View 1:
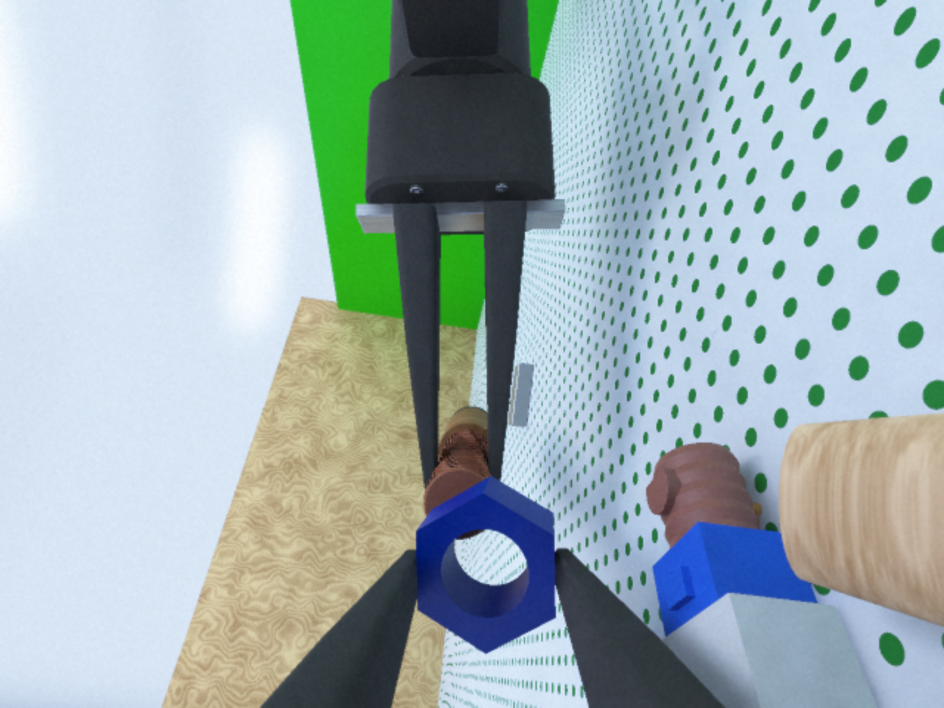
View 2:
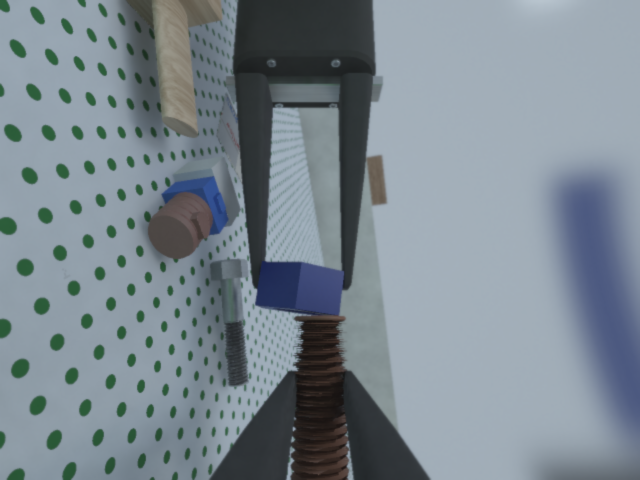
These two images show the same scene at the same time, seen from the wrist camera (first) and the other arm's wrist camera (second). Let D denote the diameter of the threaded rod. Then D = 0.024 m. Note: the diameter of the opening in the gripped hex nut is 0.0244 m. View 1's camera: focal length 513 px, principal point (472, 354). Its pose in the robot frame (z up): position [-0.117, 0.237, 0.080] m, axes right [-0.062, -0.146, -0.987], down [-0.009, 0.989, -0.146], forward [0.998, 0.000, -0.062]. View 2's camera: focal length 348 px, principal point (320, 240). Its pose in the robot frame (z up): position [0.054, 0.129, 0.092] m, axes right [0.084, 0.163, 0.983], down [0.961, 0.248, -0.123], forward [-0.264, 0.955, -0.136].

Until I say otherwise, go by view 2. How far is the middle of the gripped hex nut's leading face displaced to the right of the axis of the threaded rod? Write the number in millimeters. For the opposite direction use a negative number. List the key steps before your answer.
Leading end at (298, 312), threaded rod at (319, 316)
Gap along the axis ≈ 2.5 mm
Pushed straight on, it lands at (298, 317)
Its miss has a component of 21.6 px to the left
Scale that way ≈ 2.17 px/mm
Offset = 21.6 / 2.17 = 10.0 mm
Answer: -10.0

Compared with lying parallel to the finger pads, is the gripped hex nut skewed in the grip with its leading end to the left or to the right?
left

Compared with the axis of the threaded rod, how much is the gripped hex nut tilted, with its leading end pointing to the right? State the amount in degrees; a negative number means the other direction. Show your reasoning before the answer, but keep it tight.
Leading end at (298, 312)
20 mm back along its center line: (303, 271)
If it were straight, that would be at (298, 270)
The difference has a component of 5.0 px to the right
At about 2.02 px/mm, that's 5.0 / 2.02 = 2.5 mm
Its rear end leans asin(2.5 / 20) = 7° that way, so its leading end points to the left
Answer: -7

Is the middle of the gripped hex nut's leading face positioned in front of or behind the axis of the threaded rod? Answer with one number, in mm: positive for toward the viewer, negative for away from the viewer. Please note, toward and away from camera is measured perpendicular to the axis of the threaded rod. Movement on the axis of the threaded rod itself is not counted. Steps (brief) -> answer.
View 2: leading end at (298, 312), threaded rod at (319, 316)
View 1: leading end at (492, 546), threaded rod at (459, 504)
Let g be the gap along the axis, d the offset away from view 2's camera, and s the offset to the right in view 2
s ≈ -10.0 mm
In view 2 it looks 2.1 mm out along the axis: 1.0 g - 0.04 d = 2.1
In view 1 it looks 10.7 mm out along the axis: 0.28 g + 0.94 d + 0.2 s = 10.7
Solving: g = 2.6 mm, d = 12.7 mm
Answer: -12.7
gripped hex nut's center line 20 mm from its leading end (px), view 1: (484, 572)
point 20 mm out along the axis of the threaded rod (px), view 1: (455, 525)
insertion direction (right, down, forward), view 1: [0.02, 0.00, 1.00]
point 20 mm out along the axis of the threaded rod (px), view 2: (319, 271)
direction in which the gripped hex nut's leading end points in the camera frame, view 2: [-0.12, 0.96, -0.25]
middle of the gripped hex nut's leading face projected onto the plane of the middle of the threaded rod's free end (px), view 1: (492, 543)

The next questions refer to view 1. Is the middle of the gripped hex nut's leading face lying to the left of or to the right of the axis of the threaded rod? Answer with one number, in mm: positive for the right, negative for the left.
11.1
